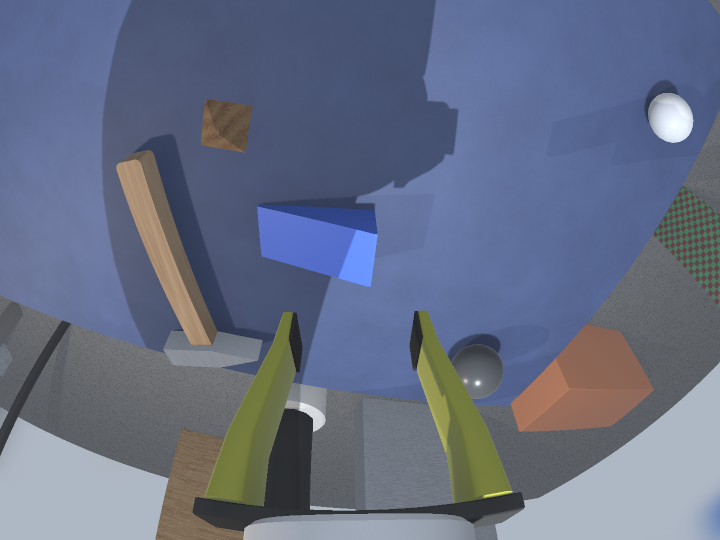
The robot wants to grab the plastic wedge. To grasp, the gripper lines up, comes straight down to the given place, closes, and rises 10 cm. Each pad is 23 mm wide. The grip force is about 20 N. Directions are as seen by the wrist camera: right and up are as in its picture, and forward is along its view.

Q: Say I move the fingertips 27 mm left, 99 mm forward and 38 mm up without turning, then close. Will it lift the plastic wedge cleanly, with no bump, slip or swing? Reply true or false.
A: false

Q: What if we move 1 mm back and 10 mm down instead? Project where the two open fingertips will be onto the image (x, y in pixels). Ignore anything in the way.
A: (299, 352) and (411, 351)

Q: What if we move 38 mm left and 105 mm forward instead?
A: (273, 305) and (339, 305)
